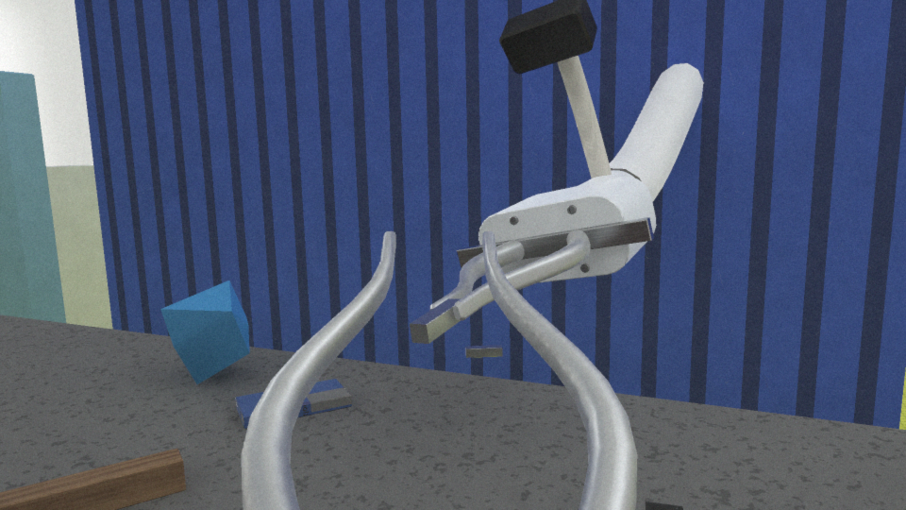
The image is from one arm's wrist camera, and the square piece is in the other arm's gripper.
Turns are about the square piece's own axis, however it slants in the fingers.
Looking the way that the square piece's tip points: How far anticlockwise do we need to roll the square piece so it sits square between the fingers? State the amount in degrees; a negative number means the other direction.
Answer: -7
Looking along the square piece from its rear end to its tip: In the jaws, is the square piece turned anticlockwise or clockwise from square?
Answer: Anticlockwise
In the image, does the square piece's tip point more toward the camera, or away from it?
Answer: Toward
